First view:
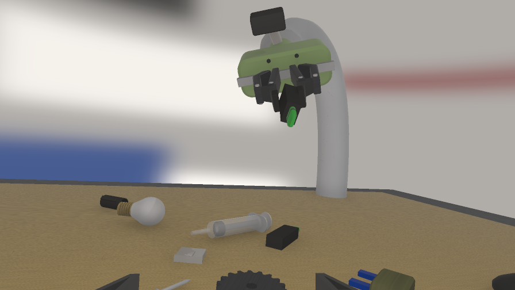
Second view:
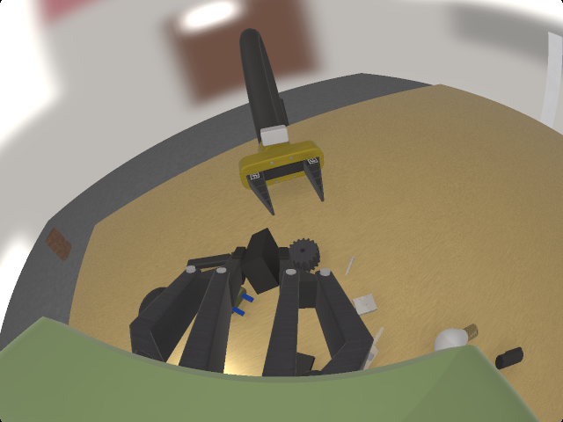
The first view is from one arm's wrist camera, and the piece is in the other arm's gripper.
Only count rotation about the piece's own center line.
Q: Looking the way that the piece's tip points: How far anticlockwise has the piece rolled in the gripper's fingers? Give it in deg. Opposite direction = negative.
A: 27
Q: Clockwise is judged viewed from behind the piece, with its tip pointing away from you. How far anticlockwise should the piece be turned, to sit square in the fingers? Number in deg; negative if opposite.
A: -27
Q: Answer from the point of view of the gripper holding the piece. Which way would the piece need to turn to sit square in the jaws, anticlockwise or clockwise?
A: clockwise
